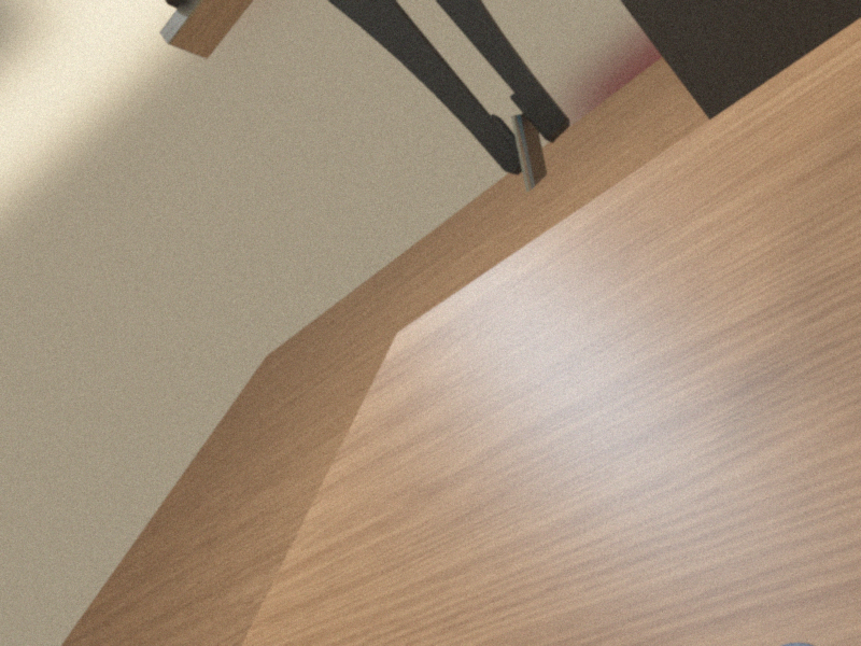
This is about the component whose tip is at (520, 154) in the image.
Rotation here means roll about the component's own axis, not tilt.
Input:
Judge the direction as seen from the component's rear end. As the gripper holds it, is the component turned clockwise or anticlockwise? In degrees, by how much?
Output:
31° anticlockwise
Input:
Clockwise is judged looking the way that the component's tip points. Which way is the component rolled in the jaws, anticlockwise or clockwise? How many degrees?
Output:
31° anticlockwise
